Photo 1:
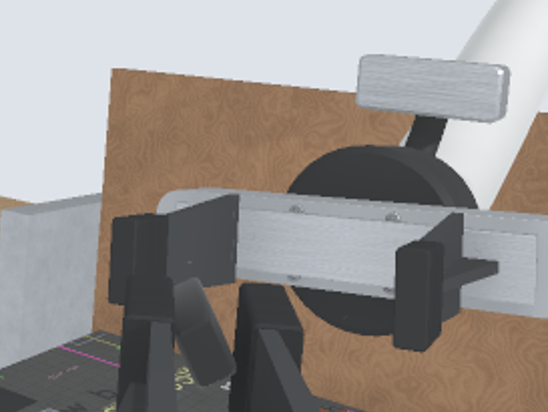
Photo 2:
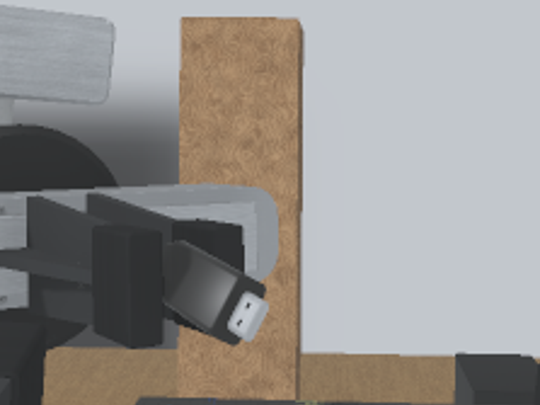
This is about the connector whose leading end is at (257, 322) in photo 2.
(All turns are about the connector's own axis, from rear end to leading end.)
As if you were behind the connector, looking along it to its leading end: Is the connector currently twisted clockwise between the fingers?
No

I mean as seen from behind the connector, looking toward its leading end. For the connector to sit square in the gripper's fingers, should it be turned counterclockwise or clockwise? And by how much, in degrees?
29 deg clockwise

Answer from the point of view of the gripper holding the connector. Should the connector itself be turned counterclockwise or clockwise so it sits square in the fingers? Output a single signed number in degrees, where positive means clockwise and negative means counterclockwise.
29

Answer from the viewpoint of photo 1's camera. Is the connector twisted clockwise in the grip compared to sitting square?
No
